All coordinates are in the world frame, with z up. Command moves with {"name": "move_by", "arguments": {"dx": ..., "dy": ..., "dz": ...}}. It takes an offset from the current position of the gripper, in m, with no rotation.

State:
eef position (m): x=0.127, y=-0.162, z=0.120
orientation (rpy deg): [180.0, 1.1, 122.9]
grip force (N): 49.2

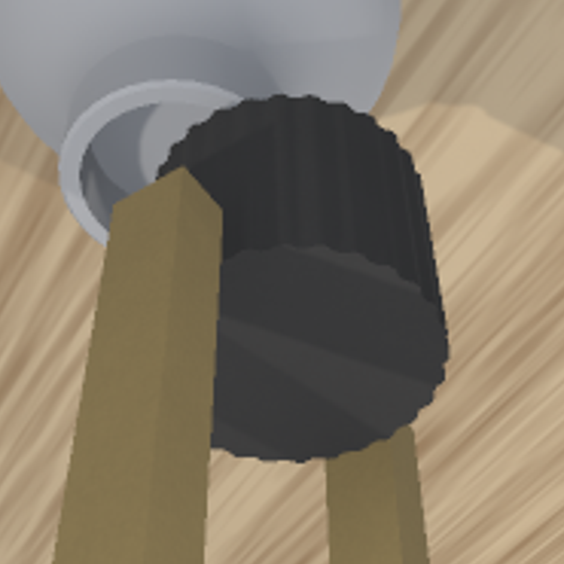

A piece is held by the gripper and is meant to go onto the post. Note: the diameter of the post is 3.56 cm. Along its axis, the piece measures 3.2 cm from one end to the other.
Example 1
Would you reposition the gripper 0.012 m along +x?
{"name": "move_by", "arguments": {"dx": 0.012, "dy": 0.000, "dz": 0.000}}
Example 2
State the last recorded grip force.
49.2 N
